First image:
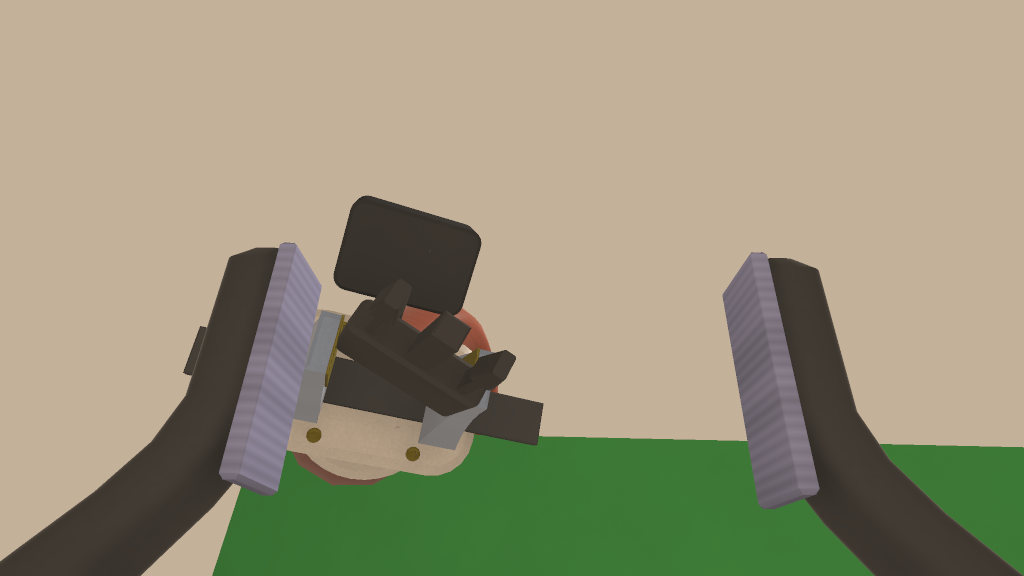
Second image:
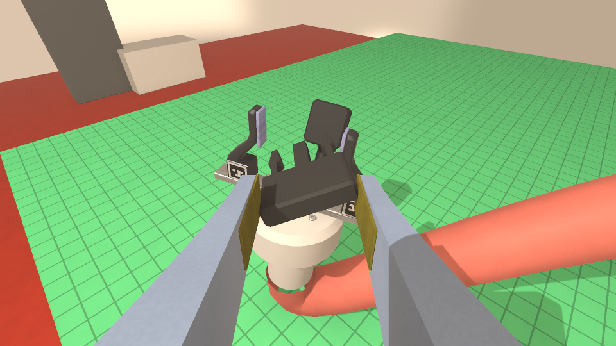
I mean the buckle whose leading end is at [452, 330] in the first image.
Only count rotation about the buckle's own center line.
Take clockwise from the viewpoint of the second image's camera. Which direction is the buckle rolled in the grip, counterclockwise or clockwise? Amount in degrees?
counterclockwise, 19 deg
